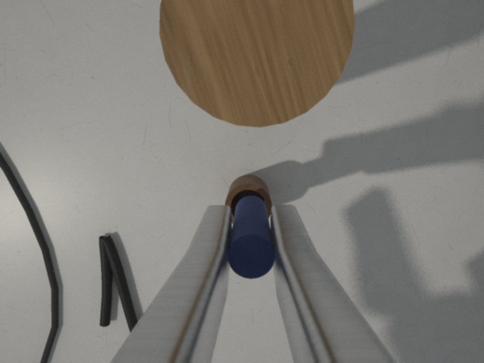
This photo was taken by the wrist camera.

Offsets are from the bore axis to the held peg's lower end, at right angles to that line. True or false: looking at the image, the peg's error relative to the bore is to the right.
True
